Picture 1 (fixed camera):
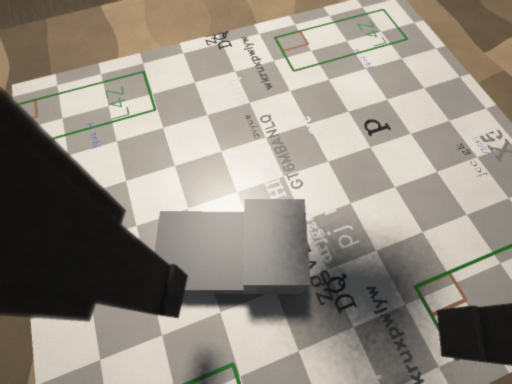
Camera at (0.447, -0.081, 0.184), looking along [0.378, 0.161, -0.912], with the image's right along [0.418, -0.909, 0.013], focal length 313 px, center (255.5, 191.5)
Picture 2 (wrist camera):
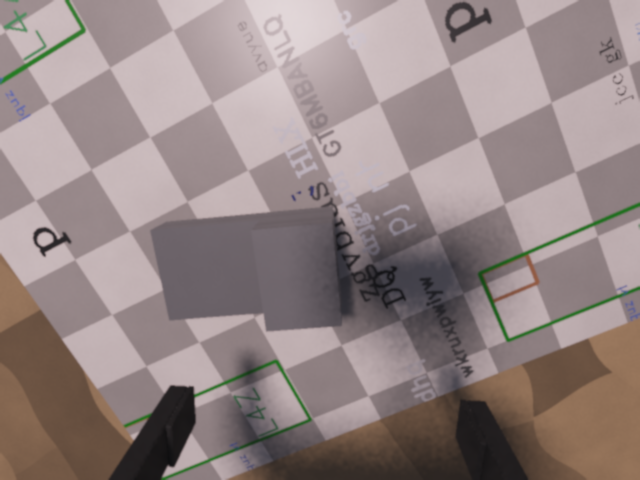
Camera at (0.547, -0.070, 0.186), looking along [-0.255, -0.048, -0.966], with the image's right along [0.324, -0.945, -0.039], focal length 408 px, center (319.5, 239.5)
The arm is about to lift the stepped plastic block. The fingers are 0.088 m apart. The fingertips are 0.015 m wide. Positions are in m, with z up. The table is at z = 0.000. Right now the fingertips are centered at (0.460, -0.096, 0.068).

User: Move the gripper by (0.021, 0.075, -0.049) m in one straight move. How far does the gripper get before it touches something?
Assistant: About 0.062 m

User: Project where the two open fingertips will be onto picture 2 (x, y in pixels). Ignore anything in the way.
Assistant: (77, 239) and (280, 247)

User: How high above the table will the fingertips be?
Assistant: 0.020 m

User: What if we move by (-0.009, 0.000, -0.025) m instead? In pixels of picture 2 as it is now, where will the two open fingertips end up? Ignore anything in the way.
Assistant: (210, 382) and (429, 393)

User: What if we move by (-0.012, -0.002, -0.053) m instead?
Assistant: (230, 352) and (417, 361)

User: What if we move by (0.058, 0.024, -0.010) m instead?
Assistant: (178, 218) and (452, 228)

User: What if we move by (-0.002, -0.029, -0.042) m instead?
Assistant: (288, 366) and (488, 376)

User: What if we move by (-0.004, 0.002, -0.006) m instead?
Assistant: (192, 401) and (441, 413)

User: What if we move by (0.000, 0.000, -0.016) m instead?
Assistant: (209, 376) and (444, 387)

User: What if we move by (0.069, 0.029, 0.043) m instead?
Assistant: (61, 211) and (529, 229)

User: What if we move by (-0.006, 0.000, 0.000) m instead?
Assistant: (191, 417) and (450, 430)
